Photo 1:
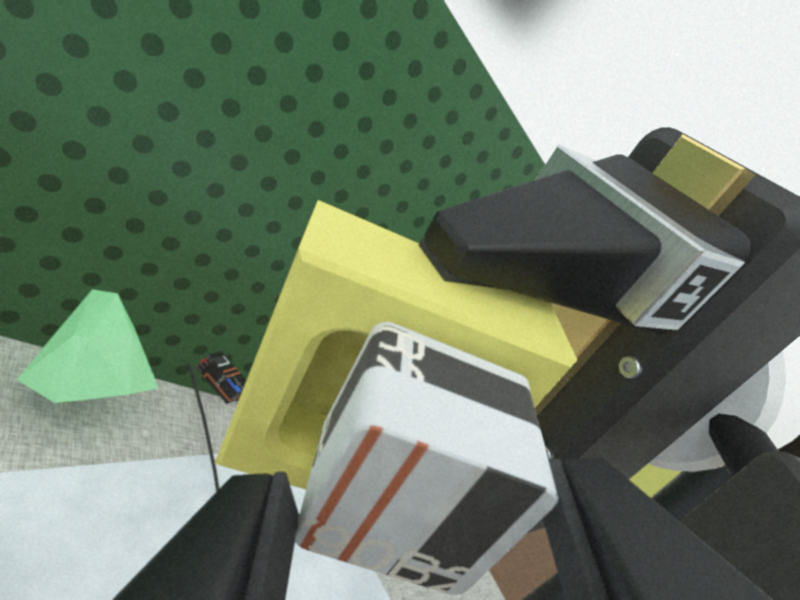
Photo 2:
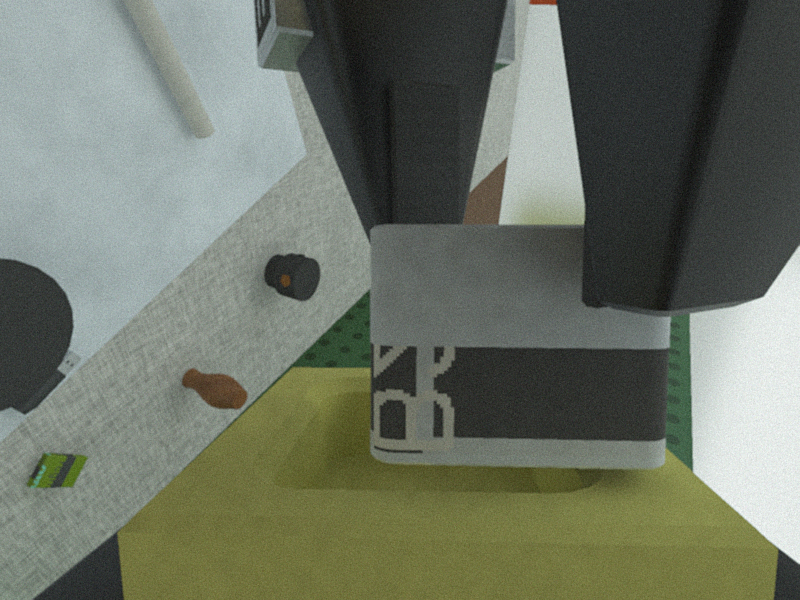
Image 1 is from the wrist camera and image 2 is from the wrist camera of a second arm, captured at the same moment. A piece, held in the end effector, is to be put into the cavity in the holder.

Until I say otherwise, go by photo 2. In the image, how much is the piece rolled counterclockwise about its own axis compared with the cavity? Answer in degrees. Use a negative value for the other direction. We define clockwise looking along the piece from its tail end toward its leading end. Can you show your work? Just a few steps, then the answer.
Across its leading end, its midline runs from (380, 418) to (613, 422)
Matched to the cavity, that would run from (380, 417) to (614, 423)
So it's rolled about 1° counterclockwise
Final answer: +1

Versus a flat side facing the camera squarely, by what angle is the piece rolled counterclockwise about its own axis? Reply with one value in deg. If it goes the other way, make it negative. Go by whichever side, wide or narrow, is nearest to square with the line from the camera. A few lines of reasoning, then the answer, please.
Across its leading end, its midline runs from (380, 418) to (613, 422)
Square to the camera, that would run from (383, 412) to (619, 428)
So it's rolled about 9° counterclockwise
Final answer: +9

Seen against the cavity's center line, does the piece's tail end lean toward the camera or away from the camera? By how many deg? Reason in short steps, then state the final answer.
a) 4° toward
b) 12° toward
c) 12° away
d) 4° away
Leading end at (495, 420)
20 mm back along its center line: (498, 251)
If it were straight, that would be at (497, 251)
The difference has a component of 1.0 px away from the camera
At about 0.74 px/mm, that's 1.0 / 0.74 = 1.4 mm
Its tail end leans asin(1.4 / 20) = 4° that way, so its leading end points toward the camera
Final answer: d

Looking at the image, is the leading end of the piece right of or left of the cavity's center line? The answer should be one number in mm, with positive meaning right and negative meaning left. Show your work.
Leading end at (495, 420), cavity at (425, 417)
Gap along the axis ≈ 1.2 mm
Pushed straight in, it lands at (495, 430)
Its miss has a component of 70.0 px right
Scale that way ≈ 8.13 px/mm
Offset = 70.0 / 8.13 = 8.6 mm
Final answer: +8.6

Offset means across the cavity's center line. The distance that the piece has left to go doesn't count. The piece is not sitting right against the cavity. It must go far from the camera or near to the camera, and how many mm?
Far from the camera, by 3.5 mm.

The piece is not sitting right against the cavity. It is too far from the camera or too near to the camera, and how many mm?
Too near to the camera, by 3.5 mm.

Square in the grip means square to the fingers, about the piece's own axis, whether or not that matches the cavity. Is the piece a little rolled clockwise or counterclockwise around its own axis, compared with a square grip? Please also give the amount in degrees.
clockwise, 27°
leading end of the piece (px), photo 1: (421, 406)
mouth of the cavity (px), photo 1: (380, 424)
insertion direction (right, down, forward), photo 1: [0.01, -0.55, 0.83]
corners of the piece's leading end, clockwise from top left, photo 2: (388, 389), (575, 392), (676, 472), (367, 464)
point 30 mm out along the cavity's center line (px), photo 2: (423, 178)
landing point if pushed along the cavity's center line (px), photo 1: (420, 401)
